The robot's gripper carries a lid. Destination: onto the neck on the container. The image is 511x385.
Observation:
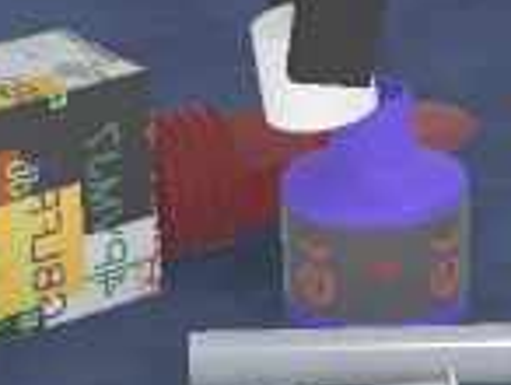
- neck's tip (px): (371, 91)
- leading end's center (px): (321, 109)
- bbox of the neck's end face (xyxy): [330, 76, 413, 105]
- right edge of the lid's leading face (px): (377, 101)
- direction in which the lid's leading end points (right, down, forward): [0.17, 0.89, 0.43]
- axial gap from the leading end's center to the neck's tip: 2.3 mm
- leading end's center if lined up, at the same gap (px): (371, 80)
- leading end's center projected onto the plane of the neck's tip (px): (322, 120)
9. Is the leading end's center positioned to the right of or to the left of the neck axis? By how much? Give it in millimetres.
10.2 mm left
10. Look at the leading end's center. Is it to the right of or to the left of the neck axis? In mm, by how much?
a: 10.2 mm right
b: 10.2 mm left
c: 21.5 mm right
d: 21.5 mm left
b
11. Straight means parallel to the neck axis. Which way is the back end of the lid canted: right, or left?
It's canted left.
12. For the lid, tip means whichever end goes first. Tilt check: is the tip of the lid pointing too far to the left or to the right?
right
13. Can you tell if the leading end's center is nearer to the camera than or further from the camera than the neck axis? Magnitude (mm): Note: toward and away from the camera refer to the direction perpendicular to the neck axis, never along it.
15.9 mm nearer
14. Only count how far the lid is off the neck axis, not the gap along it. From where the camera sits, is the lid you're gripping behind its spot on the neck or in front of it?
In front
